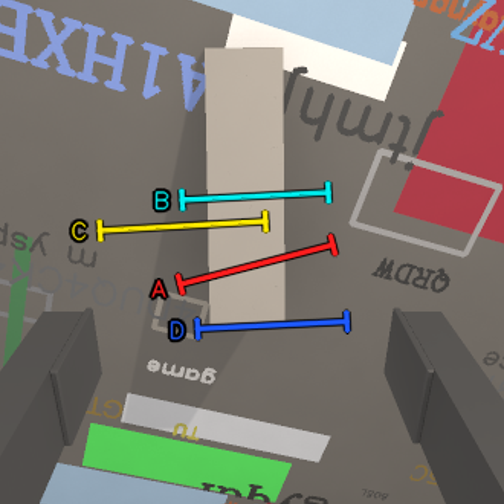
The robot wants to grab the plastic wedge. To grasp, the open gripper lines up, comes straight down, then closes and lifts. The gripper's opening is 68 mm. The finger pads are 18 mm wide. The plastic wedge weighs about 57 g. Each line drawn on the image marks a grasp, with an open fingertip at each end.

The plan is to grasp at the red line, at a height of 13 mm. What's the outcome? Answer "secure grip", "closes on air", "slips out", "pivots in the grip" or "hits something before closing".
secure grip
